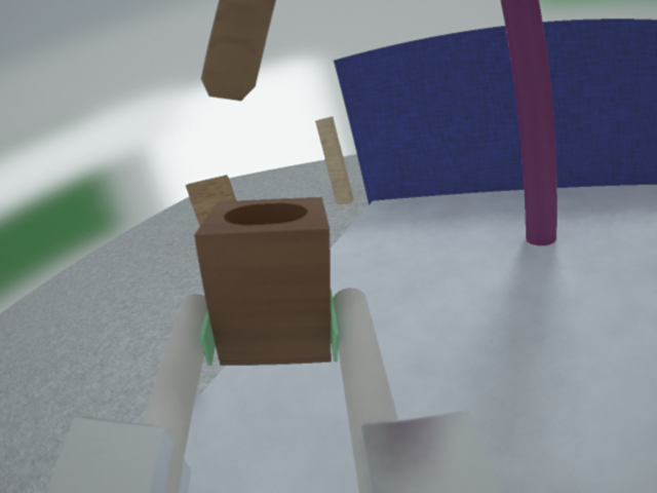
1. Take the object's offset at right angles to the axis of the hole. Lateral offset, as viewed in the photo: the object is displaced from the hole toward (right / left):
Left

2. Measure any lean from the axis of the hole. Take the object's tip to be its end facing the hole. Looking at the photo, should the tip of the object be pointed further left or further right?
It should be pointed further right.

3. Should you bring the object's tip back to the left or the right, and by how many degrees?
The right, 13°

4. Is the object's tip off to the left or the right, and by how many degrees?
The left, 13°
